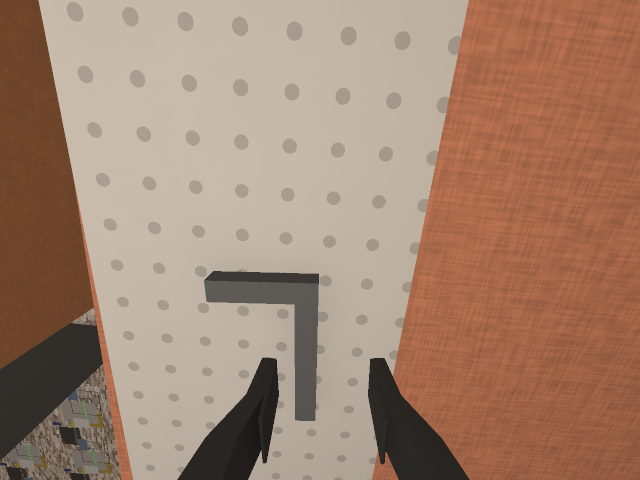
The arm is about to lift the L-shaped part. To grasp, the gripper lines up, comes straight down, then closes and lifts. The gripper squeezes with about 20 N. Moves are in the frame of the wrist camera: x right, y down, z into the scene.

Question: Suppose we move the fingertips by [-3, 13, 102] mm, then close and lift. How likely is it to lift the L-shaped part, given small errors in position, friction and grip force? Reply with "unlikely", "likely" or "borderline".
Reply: borderline

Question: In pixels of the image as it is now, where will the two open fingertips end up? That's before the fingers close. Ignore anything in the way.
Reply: [293, 329] and [342, 329]

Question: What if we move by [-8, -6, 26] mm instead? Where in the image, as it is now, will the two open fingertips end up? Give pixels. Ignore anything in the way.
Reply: [270, 342] and [344, 342]

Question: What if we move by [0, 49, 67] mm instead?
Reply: [293, 397] and [351, 397]

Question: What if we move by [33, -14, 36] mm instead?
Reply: [343, 322] and [413, 322]

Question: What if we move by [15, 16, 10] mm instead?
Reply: [312, 398] and [396, 398]
